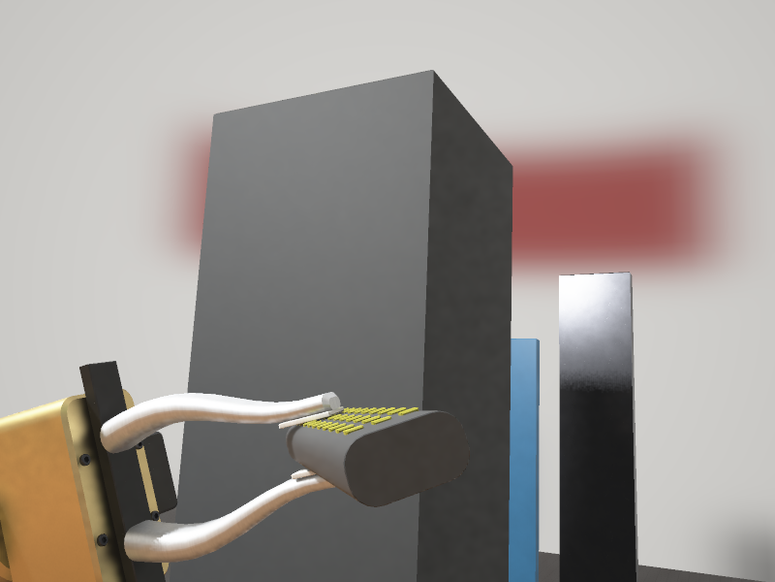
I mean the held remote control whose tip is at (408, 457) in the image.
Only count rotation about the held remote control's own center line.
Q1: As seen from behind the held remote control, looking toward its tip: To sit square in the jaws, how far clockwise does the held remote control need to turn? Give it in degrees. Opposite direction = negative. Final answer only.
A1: -2
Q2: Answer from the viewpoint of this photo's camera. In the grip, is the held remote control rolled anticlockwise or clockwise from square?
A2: anticlockwise
